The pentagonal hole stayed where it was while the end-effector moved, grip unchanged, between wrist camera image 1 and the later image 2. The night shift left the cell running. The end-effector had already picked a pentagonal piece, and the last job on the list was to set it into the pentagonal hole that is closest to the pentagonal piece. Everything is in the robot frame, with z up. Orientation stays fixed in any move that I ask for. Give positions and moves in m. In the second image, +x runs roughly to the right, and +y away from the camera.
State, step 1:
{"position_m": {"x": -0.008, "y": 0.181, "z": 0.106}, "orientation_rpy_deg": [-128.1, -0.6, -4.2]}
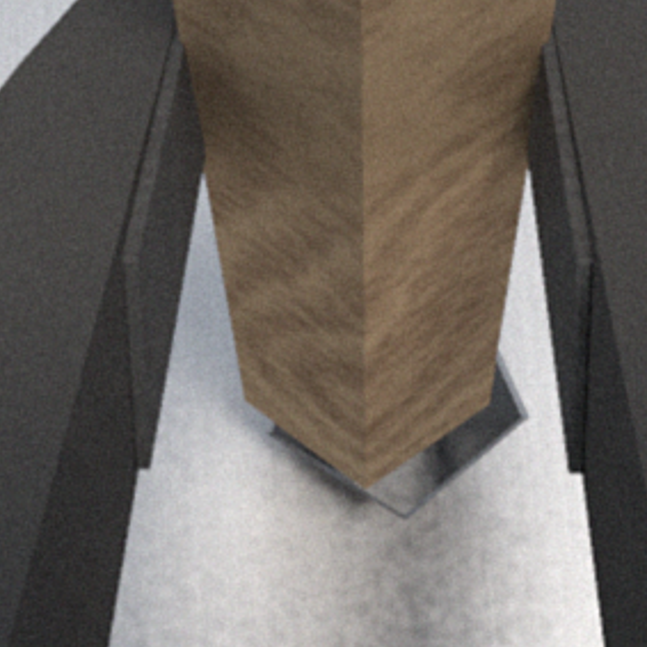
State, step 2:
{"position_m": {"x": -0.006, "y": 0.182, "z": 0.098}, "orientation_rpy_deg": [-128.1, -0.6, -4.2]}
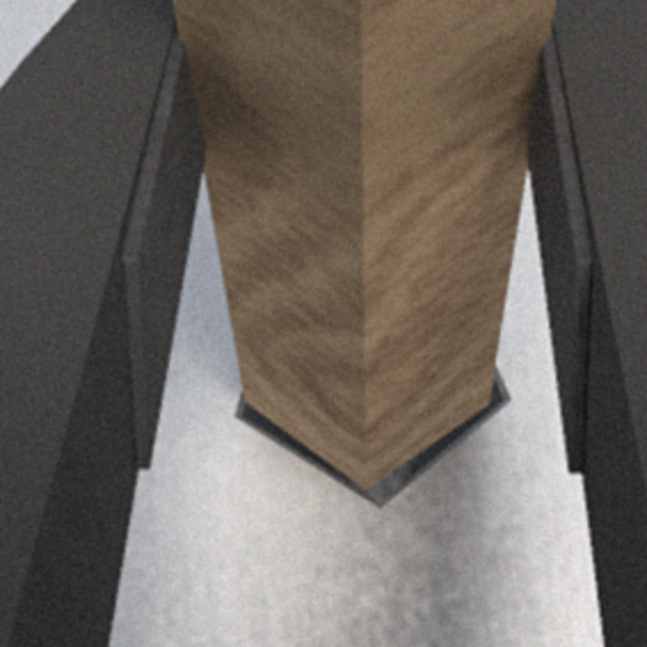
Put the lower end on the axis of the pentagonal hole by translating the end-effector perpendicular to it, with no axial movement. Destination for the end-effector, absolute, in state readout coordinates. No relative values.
{"x": -0.006, "y": 0.183, "z": 0.098}
